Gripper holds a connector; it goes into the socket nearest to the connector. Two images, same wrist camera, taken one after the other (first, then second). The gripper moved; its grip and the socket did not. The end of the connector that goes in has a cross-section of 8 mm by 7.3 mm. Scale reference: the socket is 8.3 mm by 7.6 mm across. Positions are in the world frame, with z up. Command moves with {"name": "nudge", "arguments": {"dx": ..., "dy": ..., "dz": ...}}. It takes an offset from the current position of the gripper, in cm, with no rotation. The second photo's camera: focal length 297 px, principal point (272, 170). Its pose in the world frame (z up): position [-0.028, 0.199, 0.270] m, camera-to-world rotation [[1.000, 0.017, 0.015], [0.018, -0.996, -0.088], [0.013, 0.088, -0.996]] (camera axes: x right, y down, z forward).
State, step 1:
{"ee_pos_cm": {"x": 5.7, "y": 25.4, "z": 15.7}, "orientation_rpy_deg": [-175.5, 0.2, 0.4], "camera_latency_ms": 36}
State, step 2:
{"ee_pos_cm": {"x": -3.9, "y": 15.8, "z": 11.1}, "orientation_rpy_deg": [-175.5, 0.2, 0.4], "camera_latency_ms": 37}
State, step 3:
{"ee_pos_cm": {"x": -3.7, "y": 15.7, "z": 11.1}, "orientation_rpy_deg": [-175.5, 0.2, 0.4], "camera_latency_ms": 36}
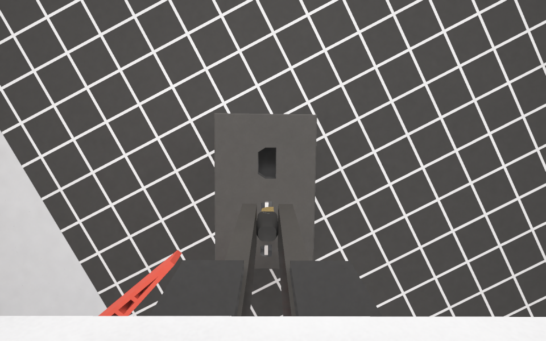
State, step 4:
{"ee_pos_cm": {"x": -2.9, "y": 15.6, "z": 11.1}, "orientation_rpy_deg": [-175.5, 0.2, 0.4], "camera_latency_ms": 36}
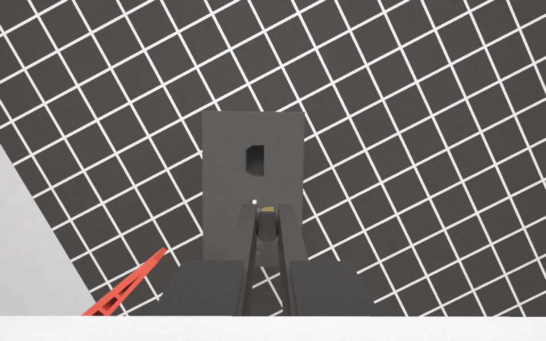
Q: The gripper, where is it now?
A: {"x": -2.9, "y": 15.6, "z": 11.1}
